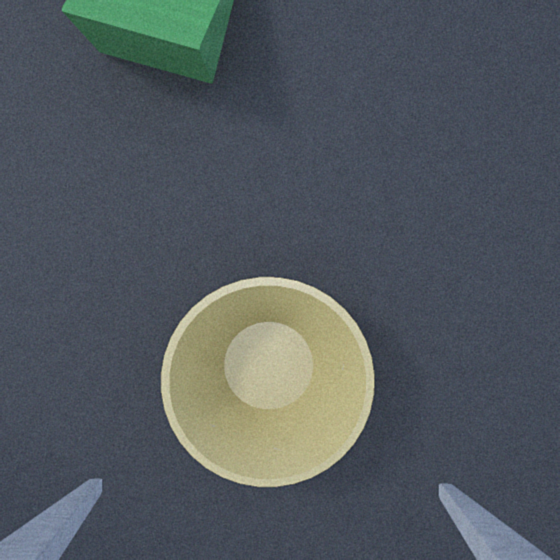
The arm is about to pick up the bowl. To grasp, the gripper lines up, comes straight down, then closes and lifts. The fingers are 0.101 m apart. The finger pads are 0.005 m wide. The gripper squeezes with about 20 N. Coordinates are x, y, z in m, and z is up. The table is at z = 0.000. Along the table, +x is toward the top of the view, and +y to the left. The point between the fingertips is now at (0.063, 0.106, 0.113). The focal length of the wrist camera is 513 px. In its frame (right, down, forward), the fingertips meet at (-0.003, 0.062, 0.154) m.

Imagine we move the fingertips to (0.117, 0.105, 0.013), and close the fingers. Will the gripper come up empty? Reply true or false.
true

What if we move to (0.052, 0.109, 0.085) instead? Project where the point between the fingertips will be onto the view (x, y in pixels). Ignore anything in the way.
(265, 478)

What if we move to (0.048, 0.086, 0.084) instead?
(328, 488)
